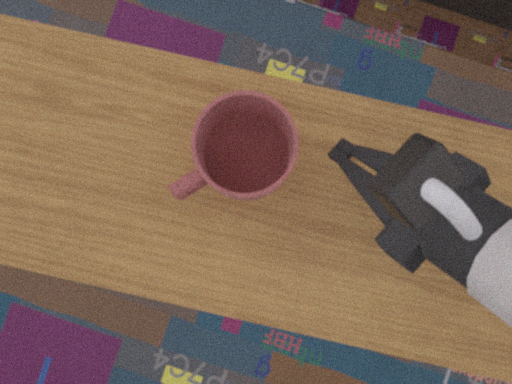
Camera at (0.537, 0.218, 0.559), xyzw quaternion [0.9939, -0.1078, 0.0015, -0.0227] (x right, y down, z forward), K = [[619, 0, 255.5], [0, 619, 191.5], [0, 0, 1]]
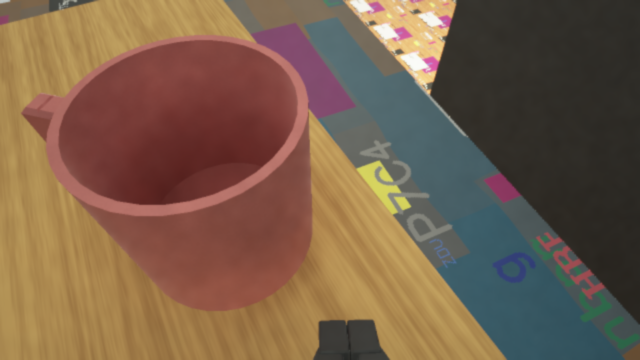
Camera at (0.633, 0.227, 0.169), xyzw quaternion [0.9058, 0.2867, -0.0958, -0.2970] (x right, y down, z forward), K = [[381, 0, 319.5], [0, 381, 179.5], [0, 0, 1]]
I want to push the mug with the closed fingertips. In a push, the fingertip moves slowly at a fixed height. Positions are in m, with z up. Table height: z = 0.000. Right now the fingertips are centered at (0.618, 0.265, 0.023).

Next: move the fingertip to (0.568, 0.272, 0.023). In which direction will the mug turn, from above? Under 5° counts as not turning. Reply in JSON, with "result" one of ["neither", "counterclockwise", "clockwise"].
{"result": "neither"}

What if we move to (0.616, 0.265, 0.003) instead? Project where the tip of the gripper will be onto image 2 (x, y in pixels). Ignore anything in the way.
(340, 339)

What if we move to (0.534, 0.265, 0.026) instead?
(185, 211)

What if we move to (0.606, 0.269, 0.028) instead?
(326, 297)
